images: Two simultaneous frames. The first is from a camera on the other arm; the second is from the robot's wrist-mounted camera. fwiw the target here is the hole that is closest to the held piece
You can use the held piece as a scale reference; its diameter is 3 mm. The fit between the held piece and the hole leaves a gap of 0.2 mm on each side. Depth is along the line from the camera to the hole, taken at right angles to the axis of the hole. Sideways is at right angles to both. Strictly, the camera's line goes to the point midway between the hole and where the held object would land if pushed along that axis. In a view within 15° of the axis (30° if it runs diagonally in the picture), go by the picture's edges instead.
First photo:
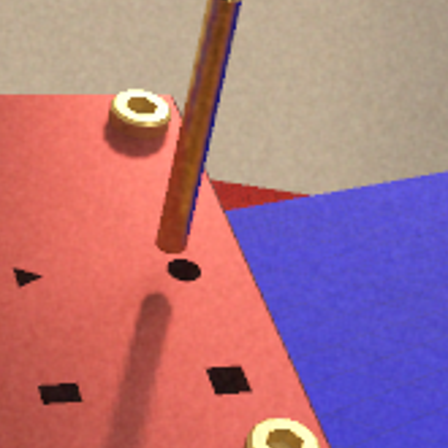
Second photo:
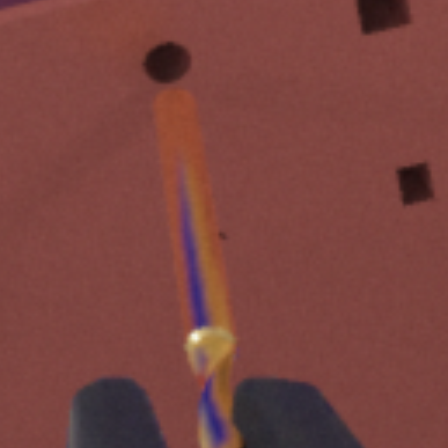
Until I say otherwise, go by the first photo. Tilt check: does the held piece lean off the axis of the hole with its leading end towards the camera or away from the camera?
towards
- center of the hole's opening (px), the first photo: [183, 270]
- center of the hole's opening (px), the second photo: [167, 62]
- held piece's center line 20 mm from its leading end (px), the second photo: [202, 282]
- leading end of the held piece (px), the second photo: [174, 104]
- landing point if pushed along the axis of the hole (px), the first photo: [165, 267]
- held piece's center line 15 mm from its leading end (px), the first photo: [200, 108]
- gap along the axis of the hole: 2.6 mm
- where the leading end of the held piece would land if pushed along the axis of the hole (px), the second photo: [165, 83]
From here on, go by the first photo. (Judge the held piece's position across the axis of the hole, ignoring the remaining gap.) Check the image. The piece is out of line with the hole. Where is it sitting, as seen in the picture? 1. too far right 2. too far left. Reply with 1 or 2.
2
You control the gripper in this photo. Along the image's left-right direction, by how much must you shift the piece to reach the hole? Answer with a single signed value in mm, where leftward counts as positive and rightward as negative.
-1.7 mm
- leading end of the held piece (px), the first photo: [170, 247]
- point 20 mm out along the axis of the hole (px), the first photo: [222, 102]
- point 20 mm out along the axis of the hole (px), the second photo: [248, 240]
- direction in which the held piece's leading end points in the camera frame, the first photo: [-0.26, 0.84, 0.47]
